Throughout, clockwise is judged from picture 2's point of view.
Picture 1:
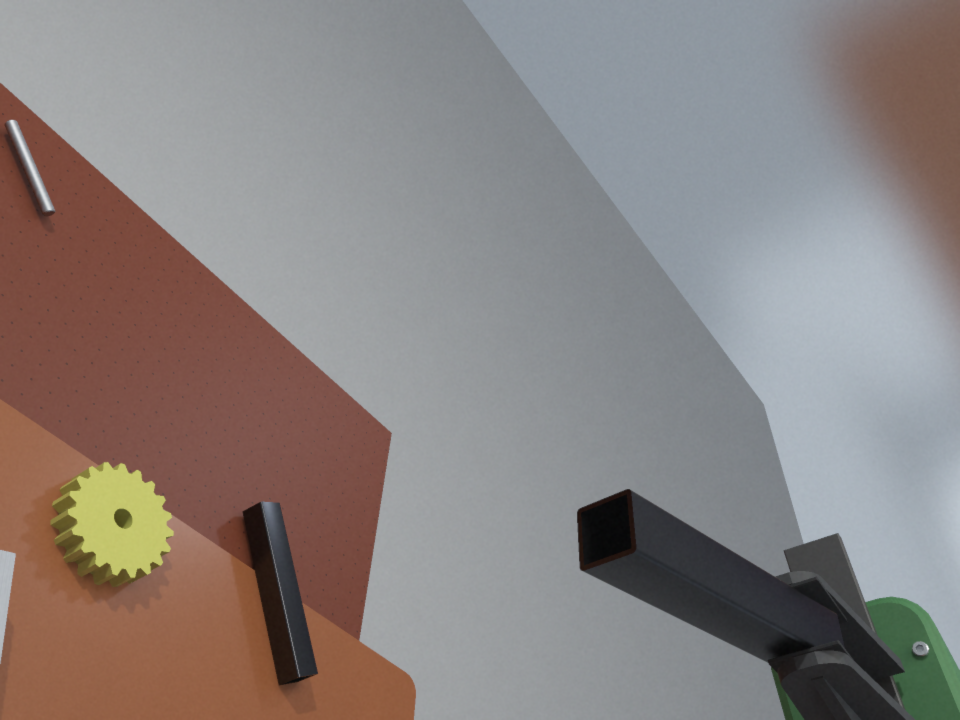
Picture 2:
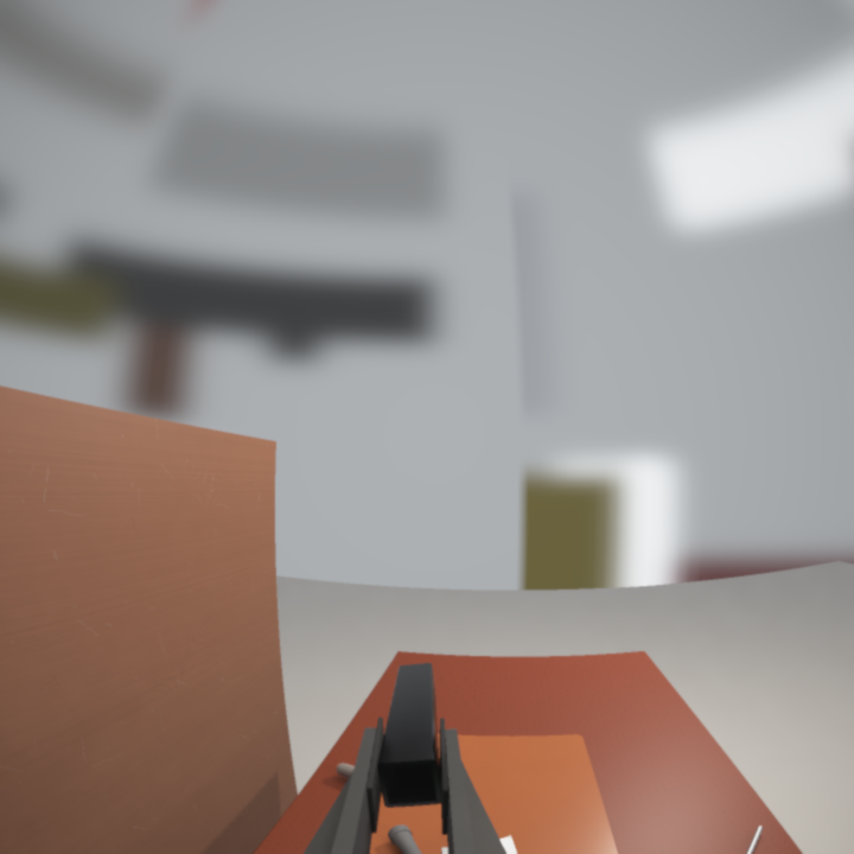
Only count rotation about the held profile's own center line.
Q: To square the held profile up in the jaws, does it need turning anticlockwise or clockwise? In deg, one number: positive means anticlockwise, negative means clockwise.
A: -7
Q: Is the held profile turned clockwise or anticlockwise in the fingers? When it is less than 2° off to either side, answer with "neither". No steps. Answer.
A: anticlockwise
